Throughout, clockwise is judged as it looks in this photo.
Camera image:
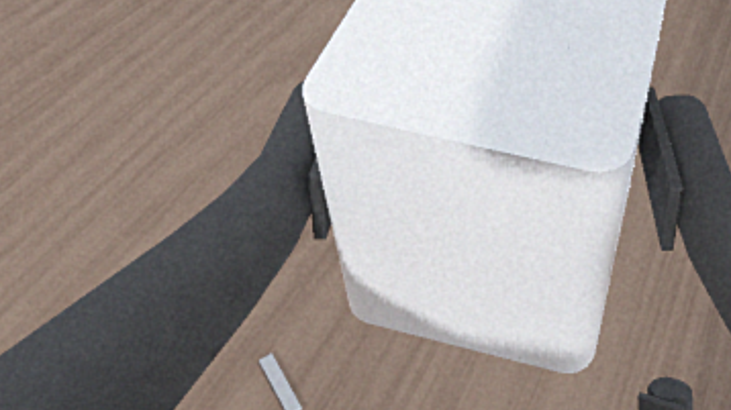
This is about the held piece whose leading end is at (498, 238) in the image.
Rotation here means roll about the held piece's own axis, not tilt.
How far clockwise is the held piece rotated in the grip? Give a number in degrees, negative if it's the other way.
13.9
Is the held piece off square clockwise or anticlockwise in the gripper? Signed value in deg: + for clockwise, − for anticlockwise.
13.9
